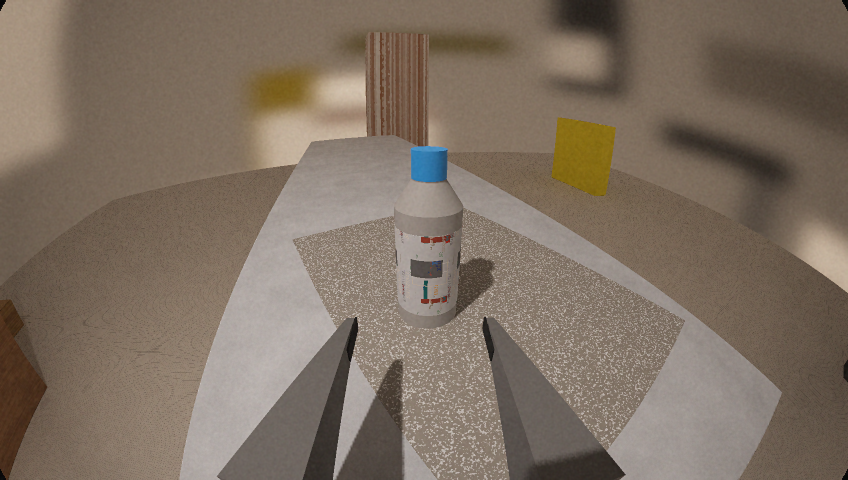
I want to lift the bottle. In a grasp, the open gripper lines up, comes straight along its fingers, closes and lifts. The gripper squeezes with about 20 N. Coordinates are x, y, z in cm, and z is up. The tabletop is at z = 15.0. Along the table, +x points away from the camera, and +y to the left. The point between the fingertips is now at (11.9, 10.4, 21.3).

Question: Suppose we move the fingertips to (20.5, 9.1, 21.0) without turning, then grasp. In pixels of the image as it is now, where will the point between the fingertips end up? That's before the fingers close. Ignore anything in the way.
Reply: (436, 259)

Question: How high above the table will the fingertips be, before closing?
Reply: 6.0 cm

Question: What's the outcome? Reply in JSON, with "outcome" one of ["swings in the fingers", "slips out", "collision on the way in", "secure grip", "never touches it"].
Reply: {"outcome": "secure grip"}

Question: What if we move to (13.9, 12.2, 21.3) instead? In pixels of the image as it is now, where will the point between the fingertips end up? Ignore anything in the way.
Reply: (392, 303)

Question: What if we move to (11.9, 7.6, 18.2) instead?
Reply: (462, 357)
